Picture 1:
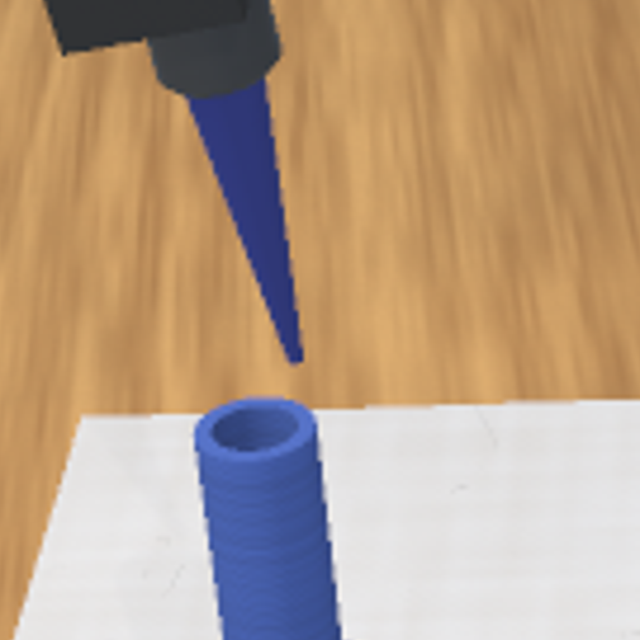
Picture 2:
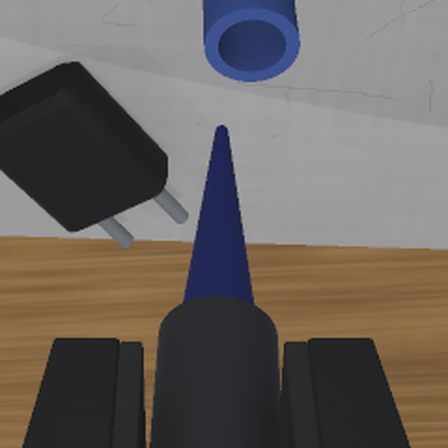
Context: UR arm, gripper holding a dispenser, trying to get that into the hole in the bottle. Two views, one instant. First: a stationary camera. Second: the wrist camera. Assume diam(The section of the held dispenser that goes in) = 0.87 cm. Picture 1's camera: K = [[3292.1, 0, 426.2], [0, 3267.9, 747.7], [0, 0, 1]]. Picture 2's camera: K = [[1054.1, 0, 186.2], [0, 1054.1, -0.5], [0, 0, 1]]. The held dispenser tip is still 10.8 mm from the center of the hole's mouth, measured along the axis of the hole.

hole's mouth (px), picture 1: (254, 428)
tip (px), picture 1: (295, 360)
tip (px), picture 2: (221, 130)
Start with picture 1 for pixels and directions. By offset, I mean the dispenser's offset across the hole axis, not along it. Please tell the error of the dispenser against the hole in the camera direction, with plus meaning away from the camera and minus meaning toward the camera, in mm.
-5.2 mm
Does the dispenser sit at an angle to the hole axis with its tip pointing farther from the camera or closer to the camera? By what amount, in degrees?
2° farther
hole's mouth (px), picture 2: (252, 46)
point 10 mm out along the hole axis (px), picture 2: (256, 94)
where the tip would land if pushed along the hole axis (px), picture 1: (306, 446)
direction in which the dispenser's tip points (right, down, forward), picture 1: [0.19, 0.77, 0.62]
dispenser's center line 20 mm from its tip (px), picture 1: (254, 198)
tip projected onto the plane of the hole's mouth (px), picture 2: (219, 77)
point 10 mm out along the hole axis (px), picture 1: (244, 349)
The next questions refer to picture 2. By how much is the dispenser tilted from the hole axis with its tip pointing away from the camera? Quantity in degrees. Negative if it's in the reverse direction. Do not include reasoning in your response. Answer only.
6
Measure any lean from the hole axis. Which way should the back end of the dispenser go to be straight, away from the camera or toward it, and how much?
Away from the camera, 6 degrees.
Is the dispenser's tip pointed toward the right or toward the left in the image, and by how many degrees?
Toward the right, 2°
